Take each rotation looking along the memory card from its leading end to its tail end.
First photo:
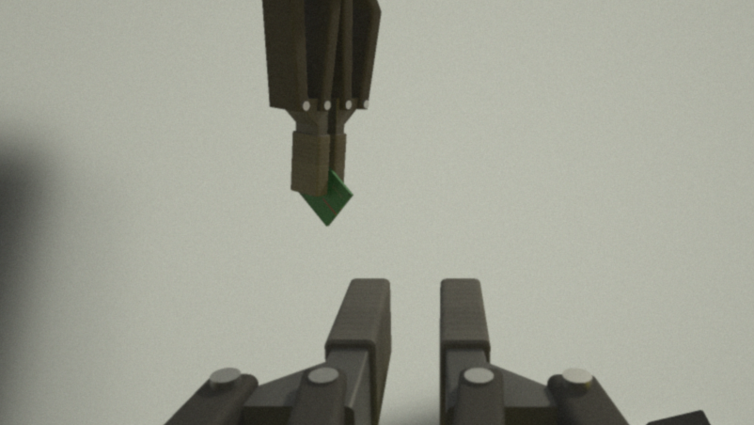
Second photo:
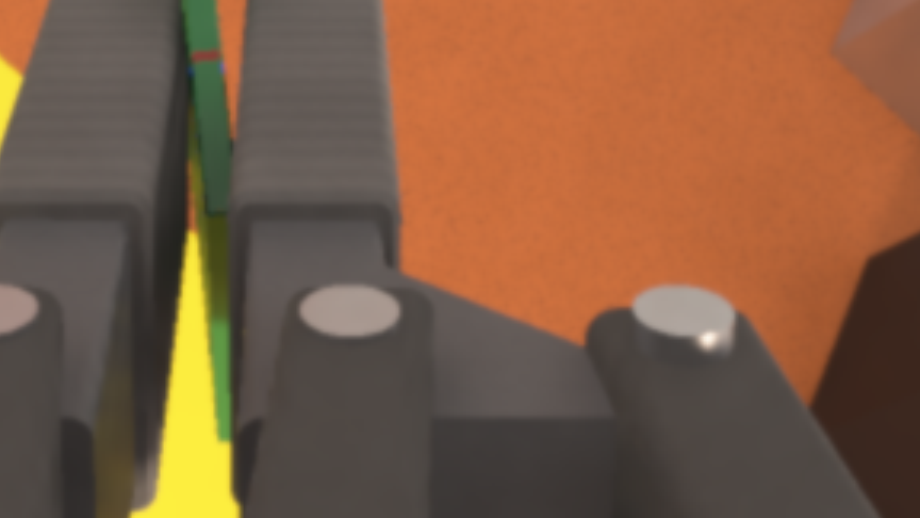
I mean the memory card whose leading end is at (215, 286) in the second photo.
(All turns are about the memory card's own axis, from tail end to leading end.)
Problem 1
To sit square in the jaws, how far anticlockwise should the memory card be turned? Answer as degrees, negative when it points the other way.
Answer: 7
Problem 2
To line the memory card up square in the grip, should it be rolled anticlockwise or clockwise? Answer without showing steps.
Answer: anticlockwise
